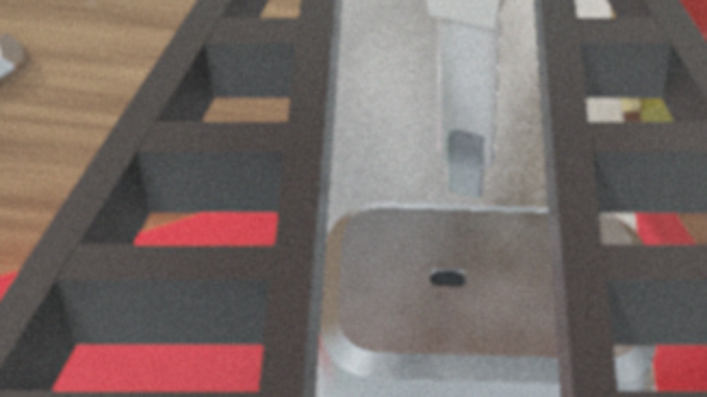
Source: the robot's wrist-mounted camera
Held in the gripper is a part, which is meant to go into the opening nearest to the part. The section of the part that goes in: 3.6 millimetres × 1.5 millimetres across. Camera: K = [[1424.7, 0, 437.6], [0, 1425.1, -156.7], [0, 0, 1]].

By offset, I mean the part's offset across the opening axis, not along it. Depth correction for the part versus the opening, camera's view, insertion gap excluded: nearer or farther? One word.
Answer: farther
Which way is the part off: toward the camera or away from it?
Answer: Toward the camera, 5.1 mm.
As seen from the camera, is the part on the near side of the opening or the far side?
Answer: near
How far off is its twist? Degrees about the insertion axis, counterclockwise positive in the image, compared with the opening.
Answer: -17
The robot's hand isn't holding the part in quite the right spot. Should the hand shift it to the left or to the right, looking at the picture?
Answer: It should shift it to the left.
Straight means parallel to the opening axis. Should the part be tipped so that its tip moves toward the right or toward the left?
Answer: Its tip should move toward the left.
